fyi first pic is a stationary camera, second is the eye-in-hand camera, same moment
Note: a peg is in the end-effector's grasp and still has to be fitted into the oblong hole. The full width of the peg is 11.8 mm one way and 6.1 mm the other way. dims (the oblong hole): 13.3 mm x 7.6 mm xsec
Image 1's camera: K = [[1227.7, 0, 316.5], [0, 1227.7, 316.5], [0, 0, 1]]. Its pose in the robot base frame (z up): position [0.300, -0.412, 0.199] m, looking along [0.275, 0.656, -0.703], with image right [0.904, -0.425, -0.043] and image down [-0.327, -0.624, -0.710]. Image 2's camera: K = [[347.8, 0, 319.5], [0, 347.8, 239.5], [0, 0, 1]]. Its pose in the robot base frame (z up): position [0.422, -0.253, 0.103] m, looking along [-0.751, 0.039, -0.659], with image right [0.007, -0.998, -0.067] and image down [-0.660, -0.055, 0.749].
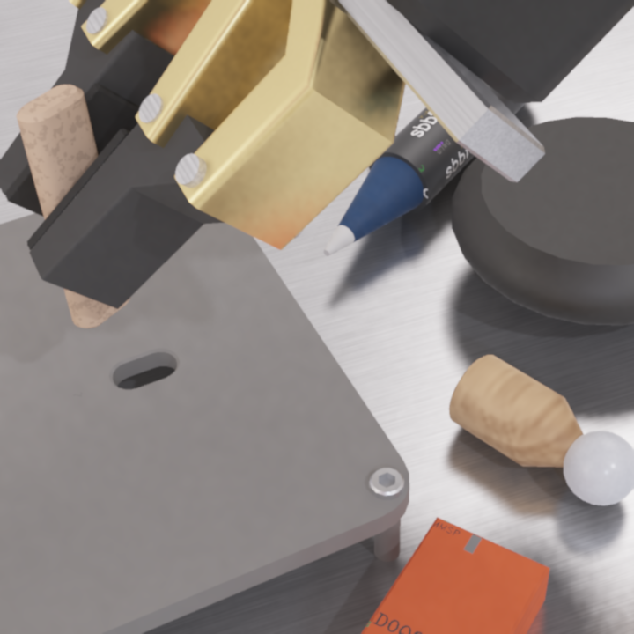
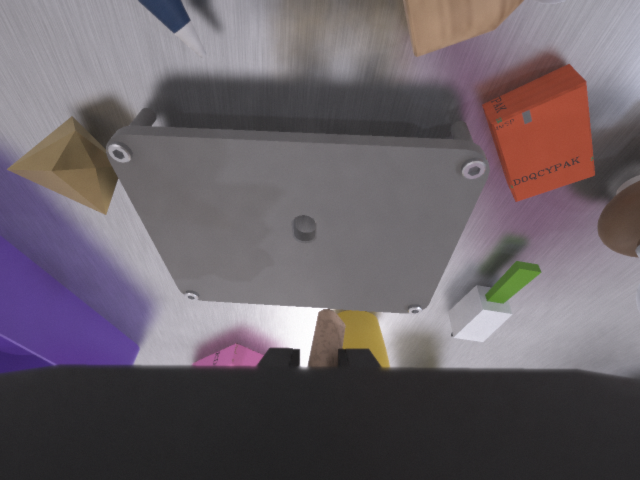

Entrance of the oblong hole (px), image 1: x=144, y=368
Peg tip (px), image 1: x=102, y=311
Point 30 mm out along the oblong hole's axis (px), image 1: x=121, y=257
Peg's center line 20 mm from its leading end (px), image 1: x=79, y=217
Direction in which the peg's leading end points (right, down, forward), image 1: [0.09, 0.77, 0.63]
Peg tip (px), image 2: x=332, y=317
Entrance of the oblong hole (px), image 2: x=304, y=229
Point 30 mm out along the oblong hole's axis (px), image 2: x=294, y=304
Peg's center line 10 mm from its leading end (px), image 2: x=327, y=347
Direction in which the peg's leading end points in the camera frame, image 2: [0.17, -0.74, 0.65]
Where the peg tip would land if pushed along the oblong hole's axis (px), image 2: x=335, y=245
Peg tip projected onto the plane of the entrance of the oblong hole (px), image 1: x=128, y=419

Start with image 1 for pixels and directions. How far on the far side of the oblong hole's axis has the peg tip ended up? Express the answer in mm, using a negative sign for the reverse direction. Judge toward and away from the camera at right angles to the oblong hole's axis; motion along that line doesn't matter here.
-12.4

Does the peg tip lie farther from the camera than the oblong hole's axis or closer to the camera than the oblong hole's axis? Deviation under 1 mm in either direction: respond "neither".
Closer

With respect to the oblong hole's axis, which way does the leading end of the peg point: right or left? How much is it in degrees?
1° right

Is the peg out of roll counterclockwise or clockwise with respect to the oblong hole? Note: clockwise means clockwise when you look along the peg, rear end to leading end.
Counterclockwise

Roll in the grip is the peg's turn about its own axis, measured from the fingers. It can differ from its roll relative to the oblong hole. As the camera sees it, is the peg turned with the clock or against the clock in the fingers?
against

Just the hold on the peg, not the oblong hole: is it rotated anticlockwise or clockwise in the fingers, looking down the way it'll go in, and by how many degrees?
Anticlockwise, 27°

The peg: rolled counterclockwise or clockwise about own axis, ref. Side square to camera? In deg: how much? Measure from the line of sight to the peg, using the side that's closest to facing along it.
36° counterclockwise

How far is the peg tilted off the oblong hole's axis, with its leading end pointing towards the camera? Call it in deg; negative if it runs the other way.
6

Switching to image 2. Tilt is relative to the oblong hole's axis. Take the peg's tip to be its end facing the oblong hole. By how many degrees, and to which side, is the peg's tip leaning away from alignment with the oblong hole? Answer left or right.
6 degrees, right
